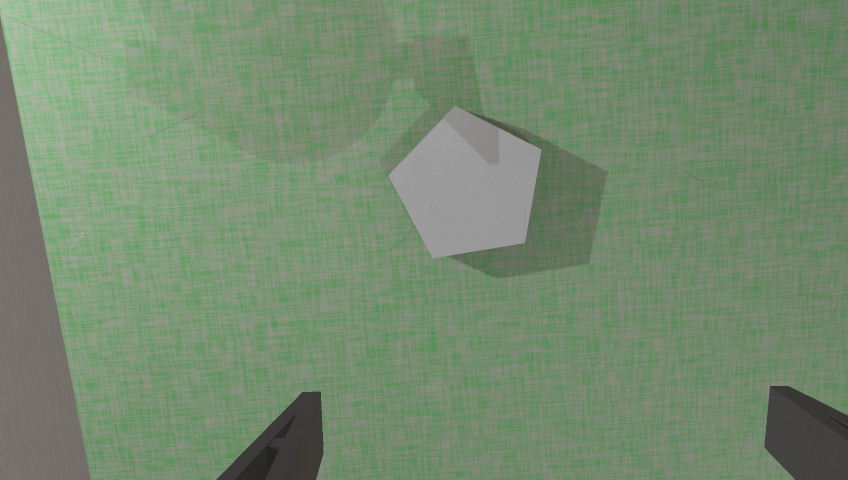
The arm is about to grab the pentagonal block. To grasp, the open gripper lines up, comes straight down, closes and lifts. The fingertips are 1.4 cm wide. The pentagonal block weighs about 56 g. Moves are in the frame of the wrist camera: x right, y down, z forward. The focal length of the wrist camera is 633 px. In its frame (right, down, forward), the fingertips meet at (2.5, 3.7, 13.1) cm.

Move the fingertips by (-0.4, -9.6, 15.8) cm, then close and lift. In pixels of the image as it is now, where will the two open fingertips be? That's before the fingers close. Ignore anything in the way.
(369, 111) and (571, 108)

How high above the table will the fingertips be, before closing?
0.8 cm

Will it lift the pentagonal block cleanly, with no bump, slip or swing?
No
